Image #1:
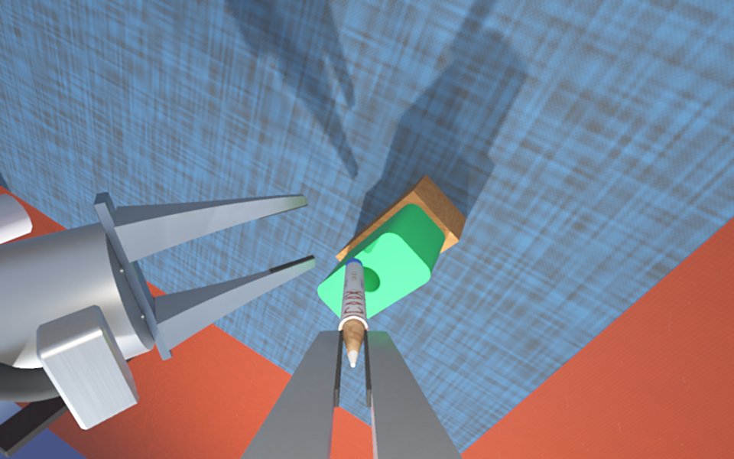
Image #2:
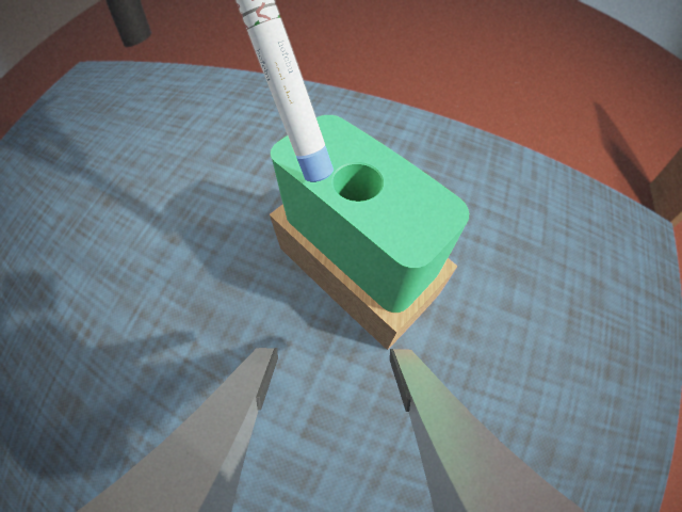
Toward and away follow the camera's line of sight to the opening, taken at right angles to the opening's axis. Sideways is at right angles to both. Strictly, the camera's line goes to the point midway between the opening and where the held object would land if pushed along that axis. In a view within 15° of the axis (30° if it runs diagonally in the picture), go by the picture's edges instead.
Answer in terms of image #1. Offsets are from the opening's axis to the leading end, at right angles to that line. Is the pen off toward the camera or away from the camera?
toward the camera
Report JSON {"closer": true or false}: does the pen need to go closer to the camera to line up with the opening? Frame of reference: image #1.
{"closer": false}
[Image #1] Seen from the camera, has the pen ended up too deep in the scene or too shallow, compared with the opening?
Too shallow
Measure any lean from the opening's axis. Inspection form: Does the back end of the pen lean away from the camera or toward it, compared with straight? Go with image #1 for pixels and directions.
The back end leans 27° toward the camera.
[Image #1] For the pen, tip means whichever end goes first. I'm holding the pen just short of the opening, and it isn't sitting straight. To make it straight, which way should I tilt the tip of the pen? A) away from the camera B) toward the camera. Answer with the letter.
B
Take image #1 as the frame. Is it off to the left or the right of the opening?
left
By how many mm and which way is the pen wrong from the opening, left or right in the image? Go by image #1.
10.6 mm left
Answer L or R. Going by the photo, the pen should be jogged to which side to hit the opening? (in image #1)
R
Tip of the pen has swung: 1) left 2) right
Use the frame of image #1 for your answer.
1
